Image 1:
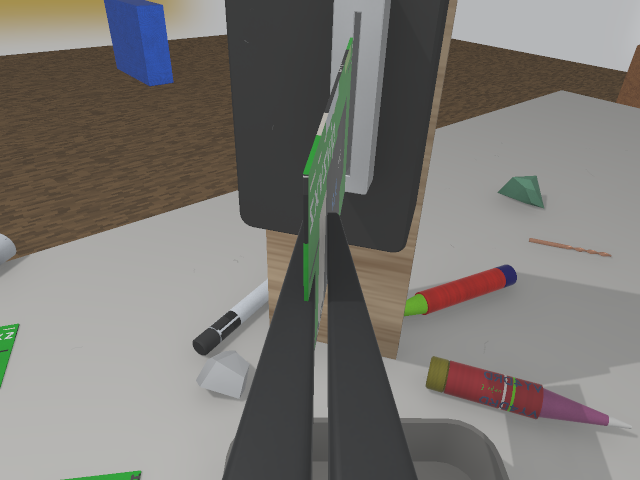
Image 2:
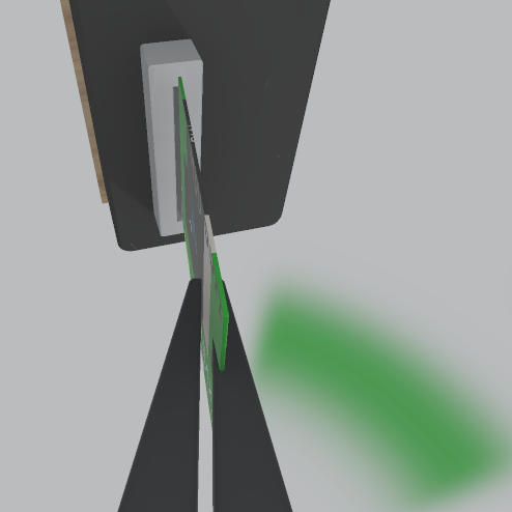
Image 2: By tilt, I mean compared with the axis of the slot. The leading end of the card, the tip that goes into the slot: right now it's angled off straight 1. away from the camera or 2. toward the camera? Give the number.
1

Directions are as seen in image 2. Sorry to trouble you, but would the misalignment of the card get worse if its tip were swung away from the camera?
Yes

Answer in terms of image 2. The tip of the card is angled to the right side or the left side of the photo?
It is angled to the right side.

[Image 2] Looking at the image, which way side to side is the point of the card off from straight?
Right

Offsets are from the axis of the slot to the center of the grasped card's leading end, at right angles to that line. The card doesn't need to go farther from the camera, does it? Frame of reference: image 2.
Yes, it does.

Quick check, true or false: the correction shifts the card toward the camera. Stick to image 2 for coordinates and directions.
False

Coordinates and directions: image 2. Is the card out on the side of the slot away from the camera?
No
